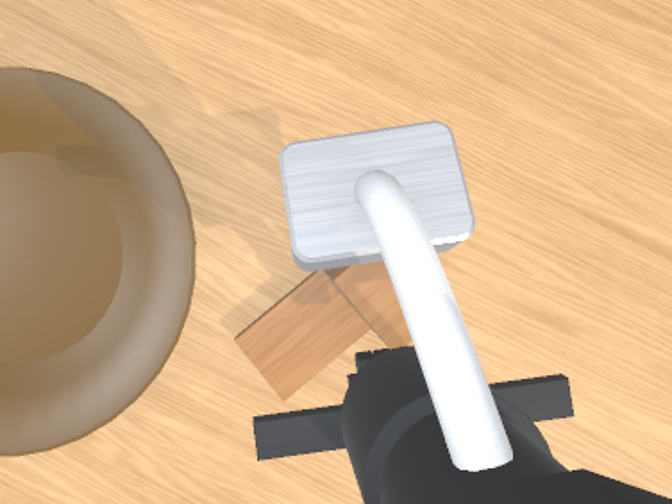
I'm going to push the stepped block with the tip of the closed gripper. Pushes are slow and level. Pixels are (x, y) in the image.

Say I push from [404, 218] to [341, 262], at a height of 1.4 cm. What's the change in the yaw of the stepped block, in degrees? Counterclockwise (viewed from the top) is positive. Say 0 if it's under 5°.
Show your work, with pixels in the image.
In the image, it goes mostly left.
The center of mass is at [358, 297]. Projected to the push's height, it's at [353, 293].
The push's line passes above the center of mass.
Pushing left, above the center of mass, turns it counterclockwise.
Answer: 44
